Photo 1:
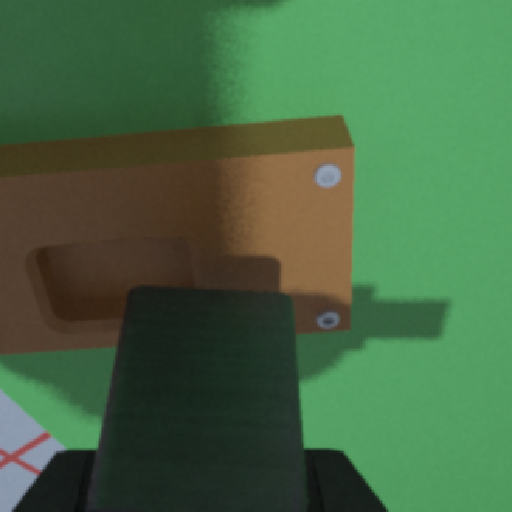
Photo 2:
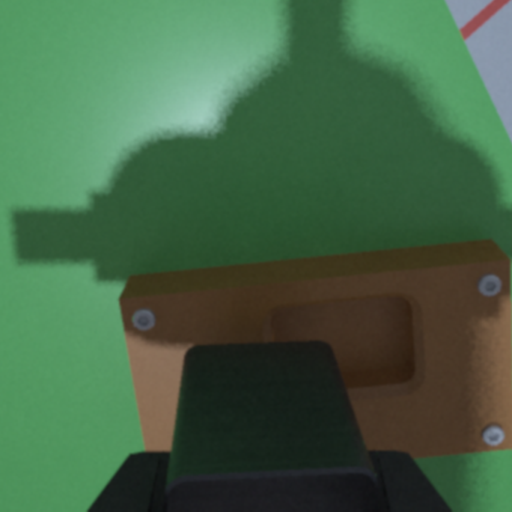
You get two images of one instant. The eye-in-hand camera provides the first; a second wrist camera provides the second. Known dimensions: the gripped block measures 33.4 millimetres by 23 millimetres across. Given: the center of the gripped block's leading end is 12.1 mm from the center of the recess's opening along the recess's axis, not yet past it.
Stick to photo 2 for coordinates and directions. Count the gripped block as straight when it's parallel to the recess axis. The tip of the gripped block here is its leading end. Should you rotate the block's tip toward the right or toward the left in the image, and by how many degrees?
Toward the right, 3.9°
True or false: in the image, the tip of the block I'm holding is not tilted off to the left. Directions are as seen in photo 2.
False
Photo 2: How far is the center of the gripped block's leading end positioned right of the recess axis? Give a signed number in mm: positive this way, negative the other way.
-20.8
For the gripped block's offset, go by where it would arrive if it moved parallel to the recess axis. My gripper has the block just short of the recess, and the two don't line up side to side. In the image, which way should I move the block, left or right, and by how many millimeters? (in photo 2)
Right, 20.8 mm
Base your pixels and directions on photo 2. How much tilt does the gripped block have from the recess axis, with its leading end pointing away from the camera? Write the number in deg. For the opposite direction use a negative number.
3.8
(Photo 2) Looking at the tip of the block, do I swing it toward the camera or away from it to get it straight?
Toward
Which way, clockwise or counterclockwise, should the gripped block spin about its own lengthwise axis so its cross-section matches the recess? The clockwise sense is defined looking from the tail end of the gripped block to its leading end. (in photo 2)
counterclockwise
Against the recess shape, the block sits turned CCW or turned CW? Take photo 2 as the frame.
CW
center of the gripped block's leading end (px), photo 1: (210, 323)
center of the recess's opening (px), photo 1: (117, 287)
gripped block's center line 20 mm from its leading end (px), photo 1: (204, 414)
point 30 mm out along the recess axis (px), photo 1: (99, 406)
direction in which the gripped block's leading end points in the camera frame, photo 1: [0.06, -0.58, 0.81]
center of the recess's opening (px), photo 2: (344, 350)
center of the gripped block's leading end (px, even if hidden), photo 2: (259, 389)
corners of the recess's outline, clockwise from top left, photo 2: (269, 312), (413, 298), (418, 387), (279, 400)
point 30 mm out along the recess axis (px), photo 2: (364, 436)
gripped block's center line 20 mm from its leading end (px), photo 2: (264, 446)
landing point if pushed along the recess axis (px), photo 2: (259, 358)
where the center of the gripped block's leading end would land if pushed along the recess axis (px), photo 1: (209, 281)
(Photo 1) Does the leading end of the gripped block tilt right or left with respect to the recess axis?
right
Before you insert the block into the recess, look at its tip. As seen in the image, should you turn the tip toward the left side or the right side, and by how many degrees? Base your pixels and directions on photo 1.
The left side, 3.2 degrees
